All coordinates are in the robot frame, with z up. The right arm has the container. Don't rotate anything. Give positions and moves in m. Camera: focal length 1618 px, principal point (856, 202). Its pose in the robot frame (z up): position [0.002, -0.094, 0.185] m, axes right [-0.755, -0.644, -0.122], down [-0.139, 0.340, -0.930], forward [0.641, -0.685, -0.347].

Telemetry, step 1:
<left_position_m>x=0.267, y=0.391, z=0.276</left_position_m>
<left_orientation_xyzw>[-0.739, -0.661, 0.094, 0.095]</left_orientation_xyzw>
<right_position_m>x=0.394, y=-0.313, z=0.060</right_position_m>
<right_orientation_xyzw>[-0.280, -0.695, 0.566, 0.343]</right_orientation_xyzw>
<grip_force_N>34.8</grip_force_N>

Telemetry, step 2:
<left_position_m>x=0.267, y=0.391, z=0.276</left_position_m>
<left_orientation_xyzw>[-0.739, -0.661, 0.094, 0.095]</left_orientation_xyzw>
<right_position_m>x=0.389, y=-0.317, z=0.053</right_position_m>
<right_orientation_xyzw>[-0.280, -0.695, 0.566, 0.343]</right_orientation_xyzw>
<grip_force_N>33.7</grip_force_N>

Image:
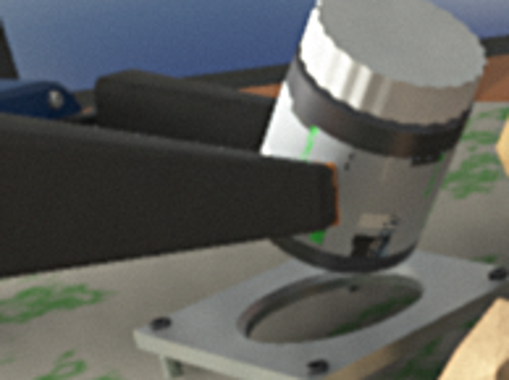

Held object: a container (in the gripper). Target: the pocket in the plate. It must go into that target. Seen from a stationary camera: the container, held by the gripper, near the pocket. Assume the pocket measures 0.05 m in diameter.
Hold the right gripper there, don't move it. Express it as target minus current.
x=0.000, y=0.000, z=0.000

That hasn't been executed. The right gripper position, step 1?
x=0.394, y=-0.313, z=0.060
